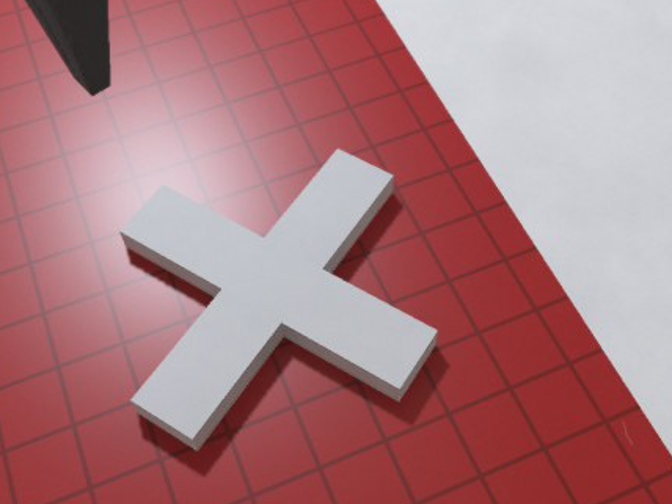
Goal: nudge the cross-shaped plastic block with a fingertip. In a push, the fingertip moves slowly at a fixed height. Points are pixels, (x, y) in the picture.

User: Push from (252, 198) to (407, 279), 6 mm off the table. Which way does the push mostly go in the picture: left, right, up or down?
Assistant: right

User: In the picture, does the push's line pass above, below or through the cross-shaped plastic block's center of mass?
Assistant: Above it

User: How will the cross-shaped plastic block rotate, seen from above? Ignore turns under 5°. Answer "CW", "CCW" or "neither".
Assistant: CW
